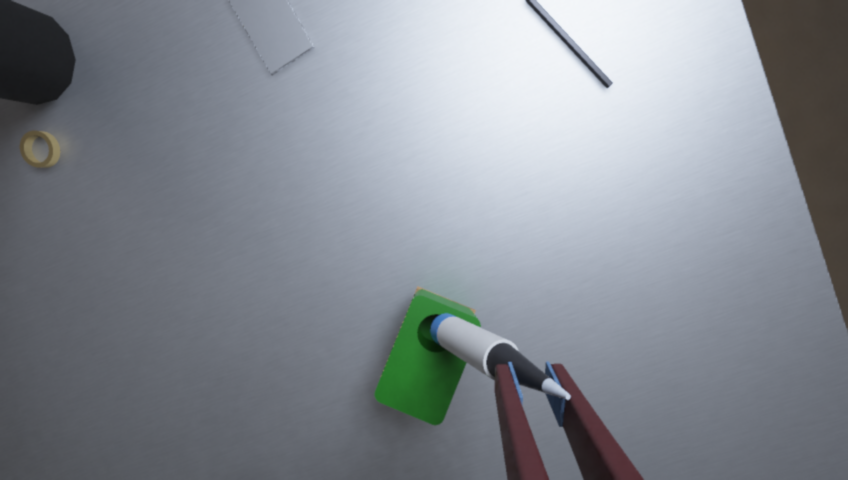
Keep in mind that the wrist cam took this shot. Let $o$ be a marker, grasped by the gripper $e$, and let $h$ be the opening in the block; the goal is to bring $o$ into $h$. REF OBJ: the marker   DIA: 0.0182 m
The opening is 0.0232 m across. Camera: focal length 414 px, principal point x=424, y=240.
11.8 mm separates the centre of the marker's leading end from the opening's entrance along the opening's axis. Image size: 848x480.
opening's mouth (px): x=436, y=333
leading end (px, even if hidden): x=444, y=328
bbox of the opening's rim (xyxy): [417, 314, 455, 352]
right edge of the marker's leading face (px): x=457, y=327
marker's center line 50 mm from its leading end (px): x=487, y=352
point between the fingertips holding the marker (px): x=527, y=375
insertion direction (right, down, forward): [0.02, 0.04, 1.00]
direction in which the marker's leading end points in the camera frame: [-0.35, -0.02, 0.94]
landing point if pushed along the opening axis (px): x=444, y=325
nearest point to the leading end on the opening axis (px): x=436, y=337

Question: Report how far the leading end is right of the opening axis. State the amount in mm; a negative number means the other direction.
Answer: +4.7

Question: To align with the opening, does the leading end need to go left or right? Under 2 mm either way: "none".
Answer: left

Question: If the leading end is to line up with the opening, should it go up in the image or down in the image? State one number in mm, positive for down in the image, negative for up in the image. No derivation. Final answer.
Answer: +4.7

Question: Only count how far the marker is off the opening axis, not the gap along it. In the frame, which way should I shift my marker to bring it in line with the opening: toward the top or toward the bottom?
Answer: bottom

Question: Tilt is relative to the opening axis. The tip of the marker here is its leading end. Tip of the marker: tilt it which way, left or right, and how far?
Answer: 22° to the right

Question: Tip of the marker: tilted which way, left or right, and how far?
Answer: 22° to the left

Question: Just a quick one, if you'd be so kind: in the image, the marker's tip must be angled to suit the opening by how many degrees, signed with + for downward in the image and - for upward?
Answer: +3°
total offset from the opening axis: 6.7 mm
